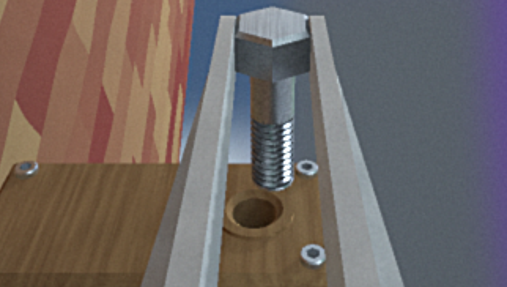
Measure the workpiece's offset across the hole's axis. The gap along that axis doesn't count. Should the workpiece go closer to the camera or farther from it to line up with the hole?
Closer
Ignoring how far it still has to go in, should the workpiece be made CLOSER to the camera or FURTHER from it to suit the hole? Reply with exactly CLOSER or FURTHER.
CLOSER
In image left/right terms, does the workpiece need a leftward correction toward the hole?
Yes
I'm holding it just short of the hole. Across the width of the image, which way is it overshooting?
To the right.
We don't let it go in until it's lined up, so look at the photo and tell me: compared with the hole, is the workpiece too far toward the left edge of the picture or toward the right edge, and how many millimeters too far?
Toward the right edge, 4 mm
